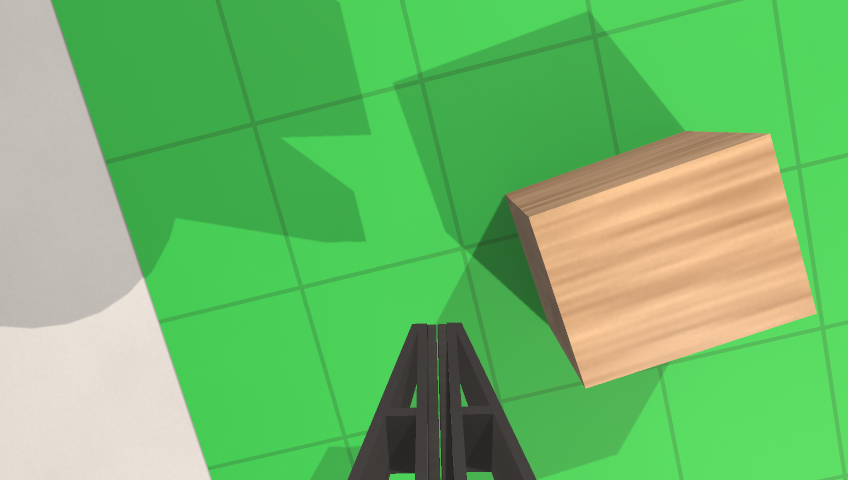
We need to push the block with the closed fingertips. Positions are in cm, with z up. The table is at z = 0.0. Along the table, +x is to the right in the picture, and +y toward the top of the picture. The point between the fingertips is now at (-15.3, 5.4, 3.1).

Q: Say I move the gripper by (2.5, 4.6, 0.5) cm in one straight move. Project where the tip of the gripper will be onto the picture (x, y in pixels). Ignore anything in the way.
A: (590, 88)

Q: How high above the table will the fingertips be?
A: 3.6 cm

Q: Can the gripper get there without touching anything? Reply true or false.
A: false
